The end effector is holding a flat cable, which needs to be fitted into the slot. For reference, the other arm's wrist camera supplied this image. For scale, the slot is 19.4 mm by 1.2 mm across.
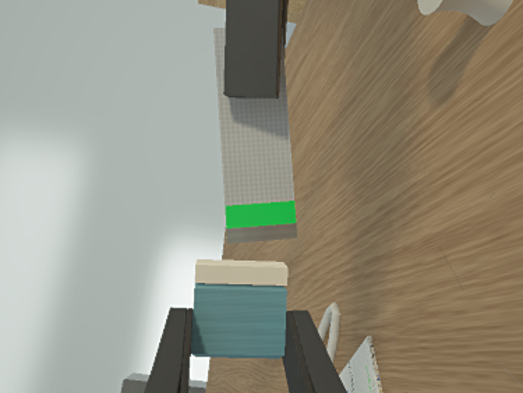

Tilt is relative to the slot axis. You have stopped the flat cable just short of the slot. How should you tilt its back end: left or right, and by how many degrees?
Right, 7°
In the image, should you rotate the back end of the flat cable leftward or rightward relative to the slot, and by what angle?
Rightward, 7°
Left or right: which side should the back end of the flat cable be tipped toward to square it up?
Right
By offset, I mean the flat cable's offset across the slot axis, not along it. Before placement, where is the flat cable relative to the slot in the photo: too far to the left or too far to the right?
It's too far to the right.
